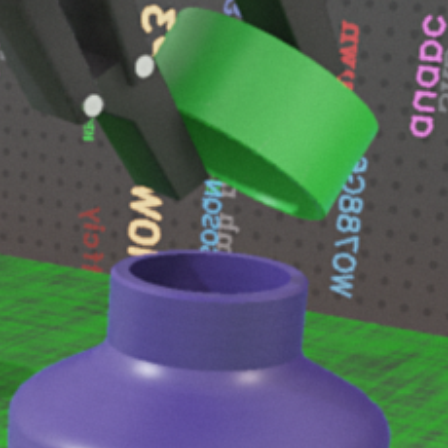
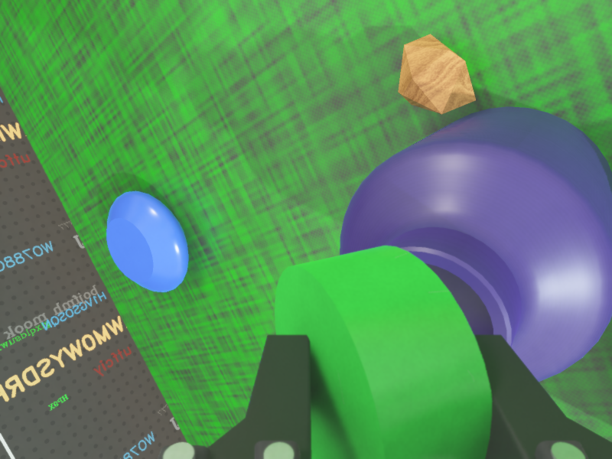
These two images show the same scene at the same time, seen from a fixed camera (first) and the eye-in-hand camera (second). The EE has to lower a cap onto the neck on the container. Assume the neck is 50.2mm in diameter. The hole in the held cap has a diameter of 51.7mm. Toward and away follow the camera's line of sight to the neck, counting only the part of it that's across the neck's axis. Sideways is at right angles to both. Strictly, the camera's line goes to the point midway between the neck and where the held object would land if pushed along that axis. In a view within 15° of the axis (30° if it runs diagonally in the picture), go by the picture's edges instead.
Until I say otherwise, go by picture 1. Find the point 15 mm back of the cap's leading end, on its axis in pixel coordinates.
(257, 105)
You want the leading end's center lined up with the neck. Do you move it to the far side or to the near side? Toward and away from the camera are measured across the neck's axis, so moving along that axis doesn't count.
far side
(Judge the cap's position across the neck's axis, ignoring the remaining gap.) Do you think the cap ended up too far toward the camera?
Yes
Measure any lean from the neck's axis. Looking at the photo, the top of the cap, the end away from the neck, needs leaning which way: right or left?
left
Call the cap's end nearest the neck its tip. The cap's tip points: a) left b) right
a
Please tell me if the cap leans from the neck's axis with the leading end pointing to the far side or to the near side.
near side
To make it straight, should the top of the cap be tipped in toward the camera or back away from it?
It should be tipped 22 degrees in toward the camera.
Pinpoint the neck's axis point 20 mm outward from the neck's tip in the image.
(215, 194)
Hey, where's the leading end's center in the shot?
(224, 159)
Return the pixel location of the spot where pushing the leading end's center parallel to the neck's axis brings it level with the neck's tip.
(214, 284)
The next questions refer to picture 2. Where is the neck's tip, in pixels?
(423, 323)
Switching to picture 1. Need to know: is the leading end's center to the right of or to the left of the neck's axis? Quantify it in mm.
2 mm right
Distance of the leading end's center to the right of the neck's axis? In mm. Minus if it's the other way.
2
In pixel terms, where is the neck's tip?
(209, 272)
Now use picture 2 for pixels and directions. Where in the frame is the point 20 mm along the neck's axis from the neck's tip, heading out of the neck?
(399, 359)
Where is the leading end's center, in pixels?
(407, 358)
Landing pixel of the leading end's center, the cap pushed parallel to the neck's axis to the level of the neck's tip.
(444, 299)
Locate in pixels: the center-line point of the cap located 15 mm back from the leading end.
(352, 376)
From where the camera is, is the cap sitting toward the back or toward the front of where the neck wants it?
front
